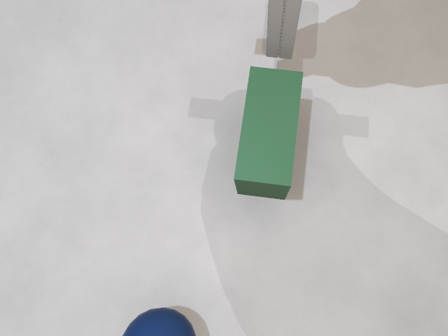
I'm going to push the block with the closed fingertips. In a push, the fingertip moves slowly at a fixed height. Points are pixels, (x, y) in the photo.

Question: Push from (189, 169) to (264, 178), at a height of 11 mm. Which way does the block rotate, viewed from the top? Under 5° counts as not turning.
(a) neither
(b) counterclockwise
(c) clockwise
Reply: b

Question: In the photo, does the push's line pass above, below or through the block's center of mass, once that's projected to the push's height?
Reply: Below it

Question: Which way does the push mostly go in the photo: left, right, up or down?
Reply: right
